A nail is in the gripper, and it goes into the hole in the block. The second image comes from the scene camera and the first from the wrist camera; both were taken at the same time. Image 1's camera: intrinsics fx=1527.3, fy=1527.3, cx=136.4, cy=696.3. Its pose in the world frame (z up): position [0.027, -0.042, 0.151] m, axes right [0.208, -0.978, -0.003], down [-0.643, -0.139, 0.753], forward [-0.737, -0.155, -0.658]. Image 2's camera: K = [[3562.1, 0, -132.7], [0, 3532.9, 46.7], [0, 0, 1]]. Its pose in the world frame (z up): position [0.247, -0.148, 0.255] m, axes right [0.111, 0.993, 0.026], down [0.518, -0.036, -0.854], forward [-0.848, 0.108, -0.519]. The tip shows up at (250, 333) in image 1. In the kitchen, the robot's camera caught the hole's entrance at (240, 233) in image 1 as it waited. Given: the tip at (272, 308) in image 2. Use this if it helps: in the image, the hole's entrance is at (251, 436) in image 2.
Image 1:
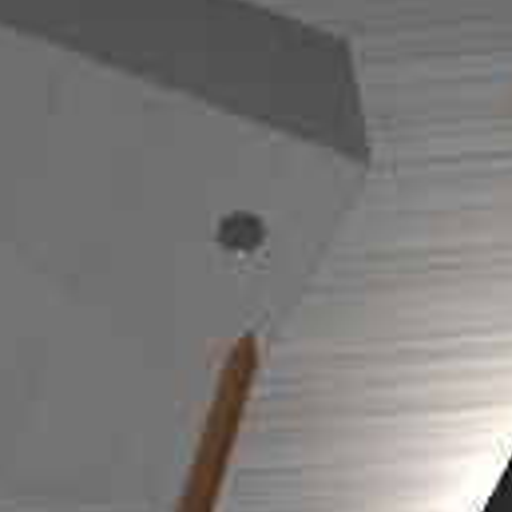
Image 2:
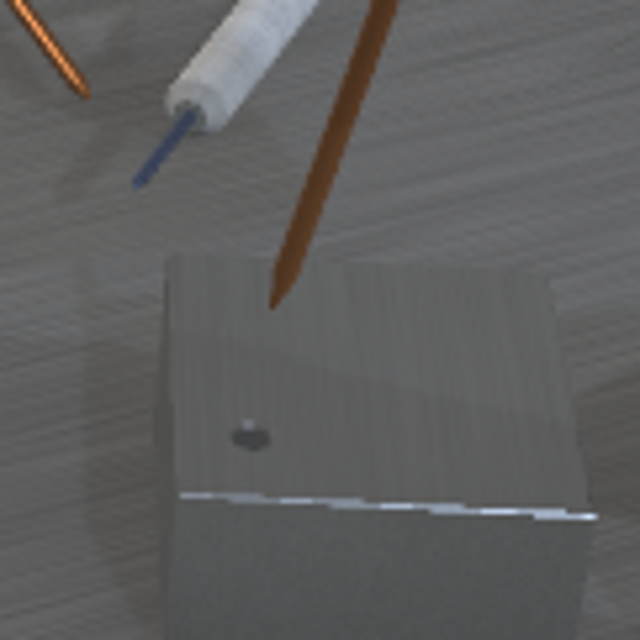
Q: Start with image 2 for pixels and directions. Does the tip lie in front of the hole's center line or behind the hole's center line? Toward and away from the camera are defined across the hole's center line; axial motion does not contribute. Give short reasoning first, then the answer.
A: Image 2: tip at (272, 308), hole at (251, 436)
Image 1: tip at (250, 333), hole at (240, 233)
Let g be the gap along the axis, d the offset away from image 2's camera, and s the offset to the right in image 2
s ≈ 0.8 mm
In image 2 it looks 13.5 mm out along the axis: 0.8 g + 0.6 d = 13.5
In image 1 it looks 0.2 mm across the axis (right is positive): -0.56 d - 0.83 s = 0.2
Solving: g = 18.0 mm, d = -1.5 mm
Answer: In front
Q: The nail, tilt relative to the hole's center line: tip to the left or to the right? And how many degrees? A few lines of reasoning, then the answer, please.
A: Tip at (272, 308)
30 mm back along its center line: (362, 64)
If it were straight, that would be at (298, 63)
The difference has a component of 64.2 px to the right
At about 10.16 px/mm, that's 64.2 / 10.16 = 6.3 mm
Its tail end leans asin(6.3 / 30) = 12° that way, so its tip points to the left
Answer: 12° left
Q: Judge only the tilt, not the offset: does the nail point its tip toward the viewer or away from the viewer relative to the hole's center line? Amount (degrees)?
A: 4° toward
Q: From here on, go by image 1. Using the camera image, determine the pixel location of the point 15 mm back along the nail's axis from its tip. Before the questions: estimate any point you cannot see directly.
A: (217, 439)
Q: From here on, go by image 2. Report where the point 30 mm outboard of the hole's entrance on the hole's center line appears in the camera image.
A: (275, 204)
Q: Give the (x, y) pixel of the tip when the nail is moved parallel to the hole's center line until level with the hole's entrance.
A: (258, 445)
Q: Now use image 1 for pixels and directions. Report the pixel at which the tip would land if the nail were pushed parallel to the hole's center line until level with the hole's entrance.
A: (241, 218)
